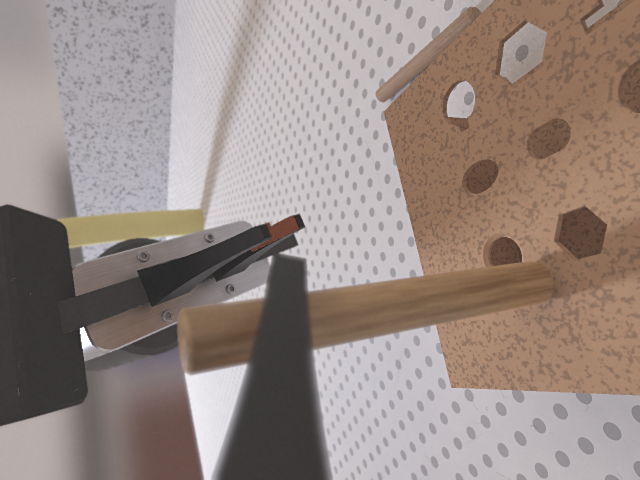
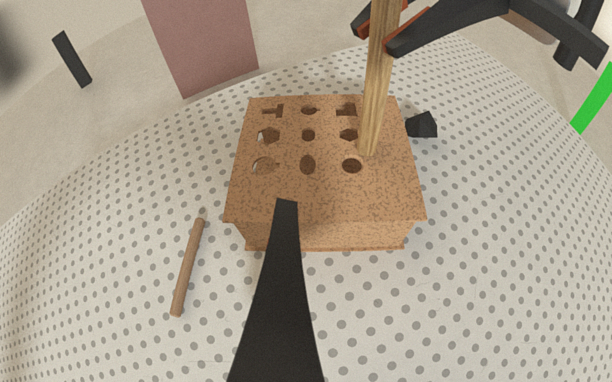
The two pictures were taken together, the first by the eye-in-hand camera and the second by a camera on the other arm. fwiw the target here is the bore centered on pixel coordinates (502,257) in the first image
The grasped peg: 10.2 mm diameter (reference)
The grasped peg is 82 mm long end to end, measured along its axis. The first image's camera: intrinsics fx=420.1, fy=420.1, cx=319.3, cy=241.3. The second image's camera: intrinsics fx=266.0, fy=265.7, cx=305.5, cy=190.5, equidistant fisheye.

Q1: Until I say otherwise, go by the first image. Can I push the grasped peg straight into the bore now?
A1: Not yet. Shift the grasped peg 7.4 mm toward the top of the picture and 9.1 mm further from the camera. Then push it straight in.
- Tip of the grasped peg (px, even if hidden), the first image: [535, 282]
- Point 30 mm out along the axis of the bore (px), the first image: [411, 268]
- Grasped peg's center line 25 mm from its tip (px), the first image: [457, 295]
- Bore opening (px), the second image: [352, 163]
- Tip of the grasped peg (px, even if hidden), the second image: [366, 149]
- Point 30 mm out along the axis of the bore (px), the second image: [357, 121]
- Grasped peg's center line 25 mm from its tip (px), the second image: [372, 114]
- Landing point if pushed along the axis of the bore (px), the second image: [365, 151]
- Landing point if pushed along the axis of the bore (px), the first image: [539, 281]
